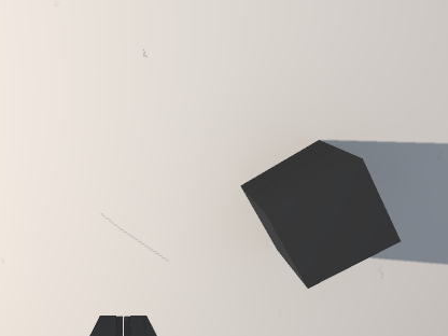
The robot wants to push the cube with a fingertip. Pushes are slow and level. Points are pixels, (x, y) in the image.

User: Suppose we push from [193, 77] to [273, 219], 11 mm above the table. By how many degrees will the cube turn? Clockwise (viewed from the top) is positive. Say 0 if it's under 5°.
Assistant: -42
